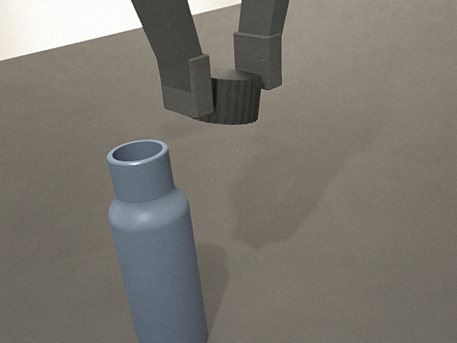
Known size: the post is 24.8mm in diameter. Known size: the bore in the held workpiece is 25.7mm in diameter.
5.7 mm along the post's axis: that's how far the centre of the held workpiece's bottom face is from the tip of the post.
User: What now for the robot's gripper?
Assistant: Swing the held workpiece's back end 11.0° left and 4.3° toward the camera, pivoting on its lower end. Move the held workpiece 36.6 mm left and 12.9 mm toward the camera. Then guide it straight on.
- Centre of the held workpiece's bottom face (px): (221, 115)
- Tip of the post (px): (137, 150)
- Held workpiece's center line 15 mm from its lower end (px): (224, 80)
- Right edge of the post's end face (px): (166, 146)
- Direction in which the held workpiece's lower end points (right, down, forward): [-0.09, 0.94, 0.34]
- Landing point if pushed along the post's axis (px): (222, 127)
